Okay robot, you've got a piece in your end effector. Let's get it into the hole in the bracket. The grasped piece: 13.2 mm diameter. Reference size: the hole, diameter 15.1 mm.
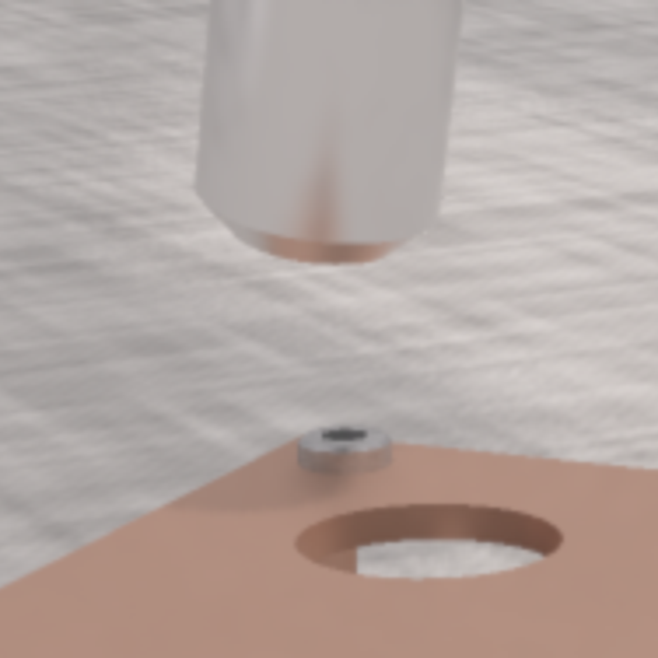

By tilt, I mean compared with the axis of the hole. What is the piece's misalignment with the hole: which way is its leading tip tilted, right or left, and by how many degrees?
Left, 8 degrees
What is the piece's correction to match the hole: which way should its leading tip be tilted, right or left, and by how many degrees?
Right, 8 degrees
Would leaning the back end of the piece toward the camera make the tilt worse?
Yes
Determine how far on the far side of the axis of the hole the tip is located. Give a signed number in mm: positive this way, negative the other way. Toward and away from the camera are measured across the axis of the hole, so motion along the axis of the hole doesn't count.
-2.1
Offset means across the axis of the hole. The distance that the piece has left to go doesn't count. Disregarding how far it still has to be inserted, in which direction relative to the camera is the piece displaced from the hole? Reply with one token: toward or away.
toward
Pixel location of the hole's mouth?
(429, 539)
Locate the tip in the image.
(314, 232)
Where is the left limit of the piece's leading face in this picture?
(228, 223)
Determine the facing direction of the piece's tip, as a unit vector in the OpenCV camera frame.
[-0.15, 0.86, 0.48]
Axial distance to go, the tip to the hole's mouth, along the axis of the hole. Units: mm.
18.0 mm
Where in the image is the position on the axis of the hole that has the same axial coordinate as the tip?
(420, 223)
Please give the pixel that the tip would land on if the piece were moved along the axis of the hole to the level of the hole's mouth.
(326, 553)
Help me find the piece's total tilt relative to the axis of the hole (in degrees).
12
